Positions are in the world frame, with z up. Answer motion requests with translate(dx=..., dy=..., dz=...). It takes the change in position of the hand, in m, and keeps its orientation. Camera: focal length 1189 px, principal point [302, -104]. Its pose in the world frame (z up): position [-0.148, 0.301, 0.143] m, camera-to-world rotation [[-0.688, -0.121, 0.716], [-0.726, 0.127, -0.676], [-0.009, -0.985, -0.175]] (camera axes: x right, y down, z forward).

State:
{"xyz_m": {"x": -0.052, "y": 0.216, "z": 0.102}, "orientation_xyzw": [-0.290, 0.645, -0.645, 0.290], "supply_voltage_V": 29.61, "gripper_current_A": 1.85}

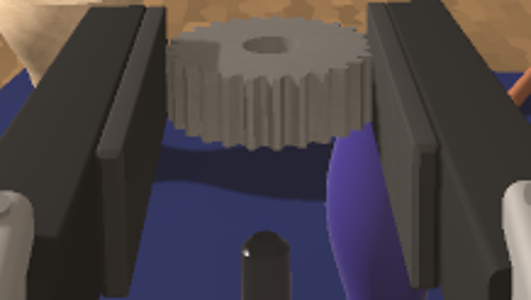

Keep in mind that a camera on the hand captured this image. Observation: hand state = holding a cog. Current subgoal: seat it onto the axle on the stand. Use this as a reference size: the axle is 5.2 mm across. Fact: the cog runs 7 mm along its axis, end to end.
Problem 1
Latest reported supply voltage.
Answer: 29.61 V
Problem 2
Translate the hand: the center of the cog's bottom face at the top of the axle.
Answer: translate(dx=-0.006, dy=0.006, dz=-0.011)
